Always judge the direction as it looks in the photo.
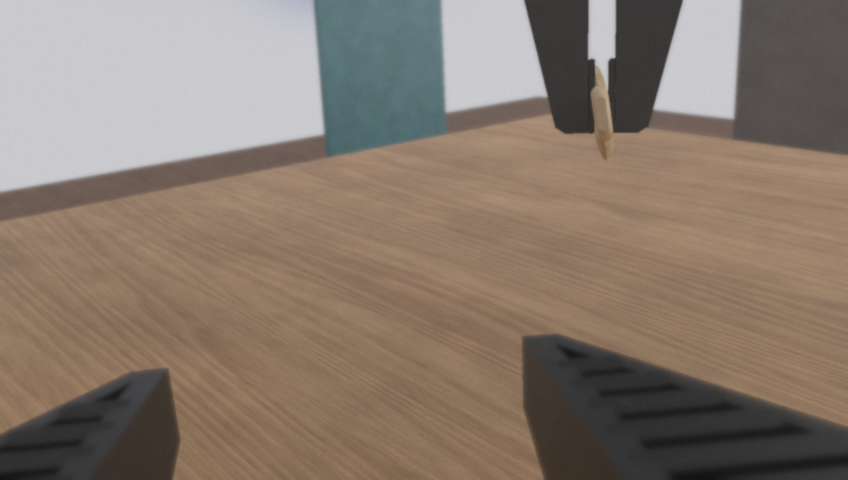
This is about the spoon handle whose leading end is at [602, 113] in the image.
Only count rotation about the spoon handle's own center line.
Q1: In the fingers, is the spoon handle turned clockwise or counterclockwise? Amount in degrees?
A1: Counterclockwise, 8.3°
